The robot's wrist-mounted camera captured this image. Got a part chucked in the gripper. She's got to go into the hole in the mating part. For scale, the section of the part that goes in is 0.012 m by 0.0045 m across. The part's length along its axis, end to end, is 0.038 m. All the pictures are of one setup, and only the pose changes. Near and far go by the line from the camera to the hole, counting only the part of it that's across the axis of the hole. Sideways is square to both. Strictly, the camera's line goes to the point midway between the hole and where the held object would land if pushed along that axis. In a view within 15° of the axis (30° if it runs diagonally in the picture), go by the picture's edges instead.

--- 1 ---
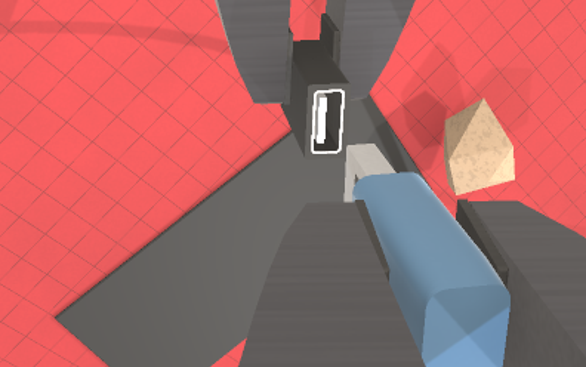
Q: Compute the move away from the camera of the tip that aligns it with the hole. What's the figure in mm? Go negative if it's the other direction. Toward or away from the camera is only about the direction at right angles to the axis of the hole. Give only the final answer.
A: 4.9
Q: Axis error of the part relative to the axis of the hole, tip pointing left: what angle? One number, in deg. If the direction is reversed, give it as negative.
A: 2.1
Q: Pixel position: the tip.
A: (358, 178)
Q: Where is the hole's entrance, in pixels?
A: (327, 122)
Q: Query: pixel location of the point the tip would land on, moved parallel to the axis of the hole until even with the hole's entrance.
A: (315, 102)
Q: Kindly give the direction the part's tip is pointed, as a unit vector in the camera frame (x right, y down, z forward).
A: [-0.12, -0.31, 0.94]

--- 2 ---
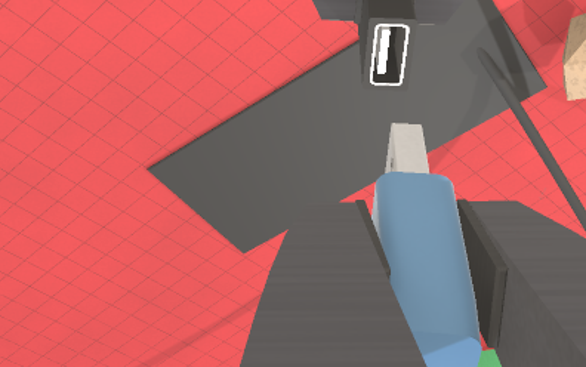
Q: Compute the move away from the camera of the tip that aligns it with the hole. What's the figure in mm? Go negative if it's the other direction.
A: -0.1
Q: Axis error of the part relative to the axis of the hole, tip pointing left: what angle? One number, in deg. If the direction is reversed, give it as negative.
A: 0.0
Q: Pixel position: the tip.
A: (402, 152)
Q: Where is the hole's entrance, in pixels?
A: (389, 55)
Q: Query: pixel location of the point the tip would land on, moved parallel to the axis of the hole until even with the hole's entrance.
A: (389, 55)
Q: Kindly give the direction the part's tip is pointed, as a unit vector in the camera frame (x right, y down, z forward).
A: [0.13, -0.54, 0.83]

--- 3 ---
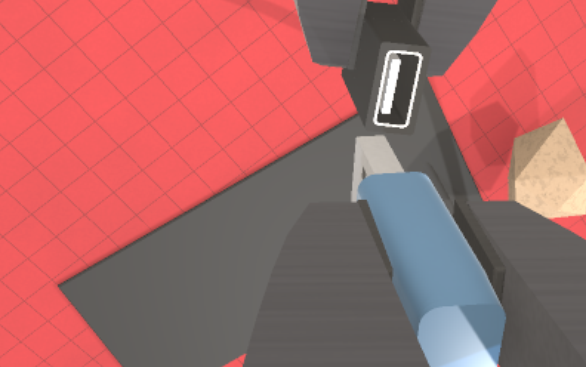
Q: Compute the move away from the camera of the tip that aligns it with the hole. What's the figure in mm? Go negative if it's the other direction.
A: -5.2
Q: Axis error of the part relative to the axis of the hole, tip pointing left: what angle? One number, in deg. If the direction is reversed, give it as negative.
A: 1.8
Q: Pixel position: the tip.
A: (367, 168)
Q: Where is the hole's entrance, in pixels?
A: (397, 89)
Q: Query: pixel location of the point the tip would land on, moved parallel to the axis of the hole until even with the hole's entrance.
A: (355, 140)
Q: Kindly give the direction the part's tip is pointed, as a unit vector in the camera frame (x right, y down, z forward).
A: [-0.08, -0.40, 0.91]

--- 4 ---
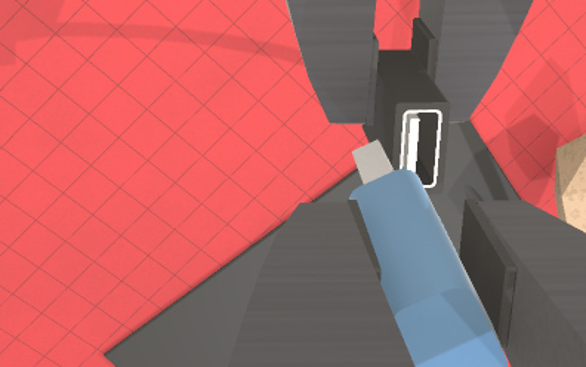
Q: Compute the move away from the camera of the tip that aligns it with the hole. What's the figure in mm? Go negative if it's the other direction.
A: -0.9
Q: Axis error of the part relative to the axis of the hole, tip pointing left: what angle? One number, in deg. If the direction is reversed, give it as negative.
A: -0.7
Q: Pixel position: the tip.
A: (380, 174)
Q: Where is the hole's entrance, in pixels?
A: (419, 149)
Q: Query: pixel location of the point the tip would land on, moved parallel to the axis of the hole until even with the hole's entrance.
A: (379, 173)
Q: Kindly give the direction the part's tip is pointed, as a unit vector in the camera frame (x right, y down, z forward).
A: [0.01, -0.34, 0.94]

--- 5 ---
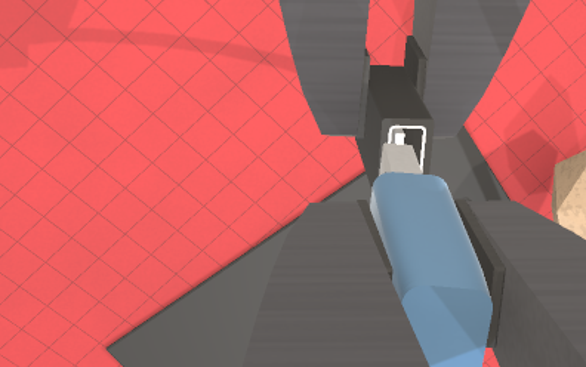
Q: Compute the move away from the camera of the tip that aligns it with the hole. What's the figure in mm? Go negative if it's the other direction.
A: 1.3
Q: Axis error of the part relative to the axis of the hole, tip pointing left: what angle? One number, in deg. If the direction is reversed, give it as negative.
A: -2.3
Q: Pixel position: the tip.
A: (393, 177)
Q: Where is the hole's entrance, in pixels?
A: (404, 163)
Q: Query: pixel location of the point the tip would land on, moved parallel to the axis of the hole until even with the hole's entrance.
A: (386, 161)
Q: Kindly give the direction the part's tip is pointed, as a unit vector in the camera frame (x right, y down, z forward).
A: [0.09, -0.31, 0.95]

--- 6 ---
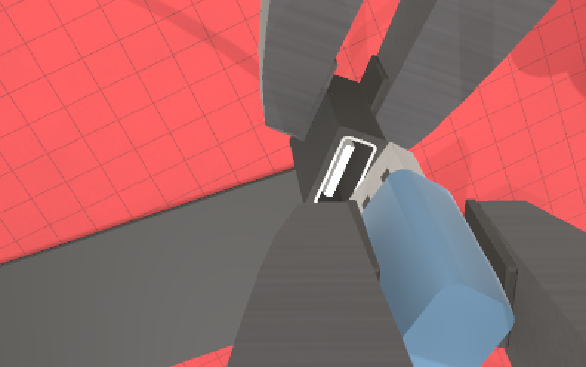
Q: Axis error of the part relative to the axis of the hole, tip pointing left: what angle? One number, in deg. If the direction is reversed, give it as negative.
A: 0.0
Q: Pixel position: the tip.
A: (380, 177)
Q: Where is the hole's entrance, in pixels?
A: (345, 175)
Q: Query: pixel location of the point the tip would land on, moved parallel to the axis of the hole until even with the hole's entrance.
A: (376, 168)
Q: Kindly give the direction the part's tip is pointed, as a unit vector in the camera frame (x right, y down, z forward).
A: [0.01, -0.32, 0.95]

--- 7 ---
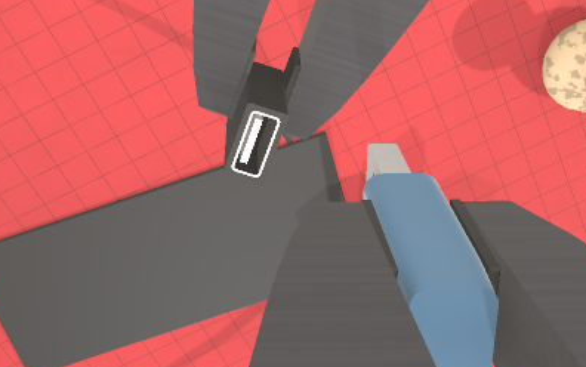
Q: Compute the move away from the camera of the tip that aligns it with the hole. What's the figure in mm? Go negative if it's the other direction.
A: 4.6
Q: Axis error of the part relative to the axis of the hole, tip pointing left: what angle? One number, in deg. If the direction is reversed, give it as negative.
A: 3.3
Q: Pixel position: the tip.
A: (380, 177)
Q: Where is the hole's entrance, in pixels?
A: (255, 144)
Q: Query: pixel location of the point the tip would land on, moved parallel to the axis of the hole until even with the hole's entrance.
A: (358, 108)
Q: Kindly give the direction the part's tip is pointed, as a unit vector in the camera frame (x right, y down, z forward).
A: [0.01, -0.31, 0.95]

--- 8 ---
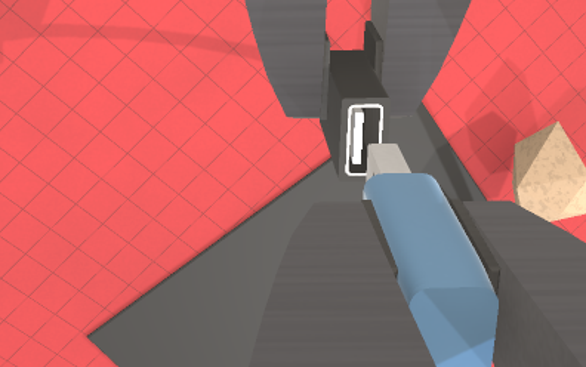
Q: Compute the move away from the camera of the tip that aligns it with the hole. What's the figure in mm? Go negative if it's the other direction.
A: 0.0
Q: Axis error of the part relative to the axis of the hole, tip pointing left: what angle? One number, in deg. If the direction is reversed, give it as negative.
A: 0.0
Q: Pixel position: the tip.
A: (380, 177)
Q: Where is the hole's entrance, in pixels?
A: (364, 140)
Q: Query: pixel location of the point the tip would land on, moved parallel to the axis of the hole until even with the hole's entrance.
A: (364, 140)
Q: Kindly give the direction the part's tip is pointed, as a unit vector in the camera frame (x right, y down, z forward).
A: [0.01, -0.31, 0.95]
